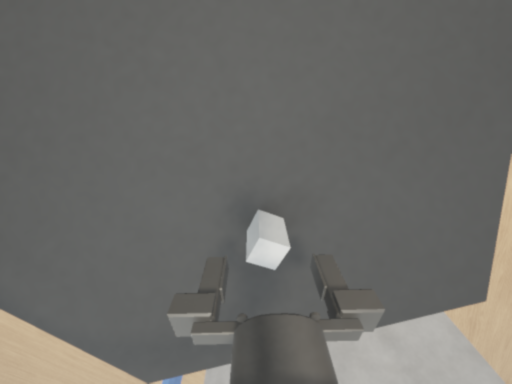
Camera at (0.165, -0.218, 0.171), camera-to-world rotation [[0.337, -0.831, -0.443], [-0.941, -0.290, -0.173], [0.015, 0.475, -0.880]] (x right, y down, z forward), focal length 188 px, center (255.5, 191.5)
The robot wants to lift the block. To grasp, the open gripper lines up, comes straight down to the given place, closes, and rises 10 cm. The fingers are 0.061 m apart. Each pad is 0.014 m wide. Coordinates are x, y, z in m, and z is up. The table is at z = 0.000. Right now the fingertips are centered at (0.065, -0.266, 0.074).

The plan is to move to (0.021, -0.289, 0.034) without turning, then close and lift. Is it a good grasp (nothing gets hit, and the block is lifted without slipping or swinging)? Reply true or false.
false

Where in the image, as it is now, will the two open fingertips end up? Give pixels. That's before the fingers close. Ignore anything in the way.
(241, 263) and (300, 262)

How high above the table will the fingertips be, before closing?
0.034 m

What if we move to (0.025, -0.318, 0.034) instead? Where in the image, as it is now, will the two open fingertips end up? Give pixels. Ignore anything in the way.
(269, 267) and (326, 266)

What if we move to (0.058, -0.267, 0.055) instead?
(229, 249) and (302, 248)

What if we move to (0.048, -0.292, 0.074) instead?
(253, 283) and (329, 281)

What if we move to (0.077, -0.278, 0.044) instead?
(248, 227) and (319, 226)
